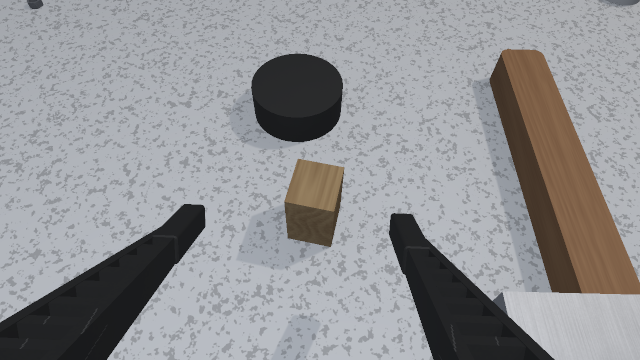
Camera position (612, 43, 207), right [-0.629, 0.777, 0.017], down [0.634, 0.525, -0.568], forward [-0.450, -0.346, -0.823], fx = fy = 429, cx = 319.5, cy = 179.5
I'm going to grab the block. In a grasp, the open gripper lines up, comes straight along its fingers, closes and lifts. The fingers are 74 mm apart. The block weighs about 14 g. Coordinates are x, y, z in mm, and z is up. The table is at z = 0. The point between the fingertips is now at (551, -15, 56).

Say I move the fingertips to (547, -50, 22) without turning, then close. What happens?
A finger hits the block on the way in.
